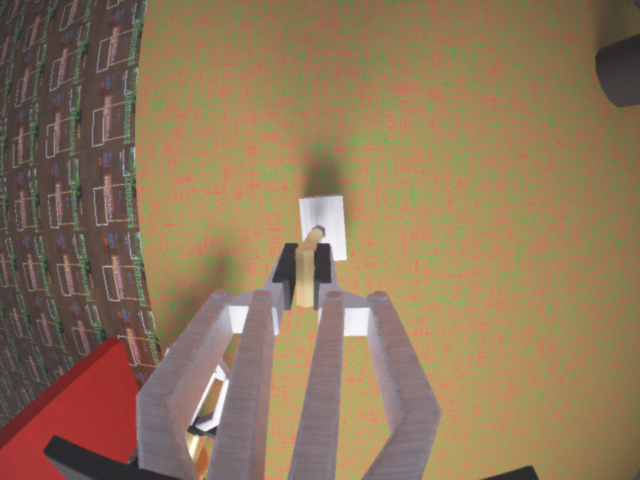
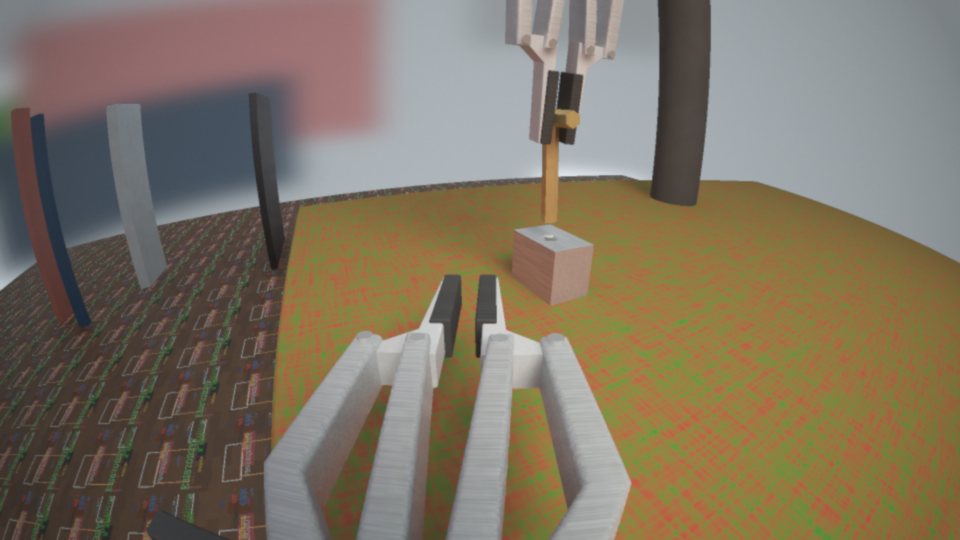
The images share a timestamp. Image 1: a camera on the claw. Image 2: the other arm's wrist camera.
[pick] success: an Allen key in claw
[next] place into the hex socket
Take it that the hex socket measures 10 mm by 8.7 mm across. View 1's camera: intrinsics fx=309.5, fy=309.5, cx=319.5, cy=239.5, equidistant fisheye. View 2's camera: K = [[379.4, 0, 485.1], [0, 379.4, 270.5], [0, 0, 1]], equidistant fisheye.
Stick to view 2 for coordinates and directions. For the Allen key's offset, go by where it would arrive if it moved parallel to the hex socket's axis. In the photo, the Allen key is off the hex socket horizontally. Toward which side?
The left side
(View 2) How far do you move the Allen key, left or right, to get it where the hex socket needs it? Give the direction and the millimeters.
1 mm right
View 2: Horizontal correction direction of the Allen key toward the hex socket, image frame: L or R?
R
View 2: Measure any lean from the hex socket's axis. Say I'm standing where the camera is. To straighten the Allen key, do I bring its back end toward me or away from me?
Away
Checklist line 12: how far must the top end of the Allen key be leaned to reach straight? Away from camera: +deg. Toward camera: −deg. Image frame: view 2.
2°
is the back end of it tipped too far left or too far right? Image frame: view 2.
left
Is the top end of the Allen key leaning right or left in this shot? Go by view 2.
Left.
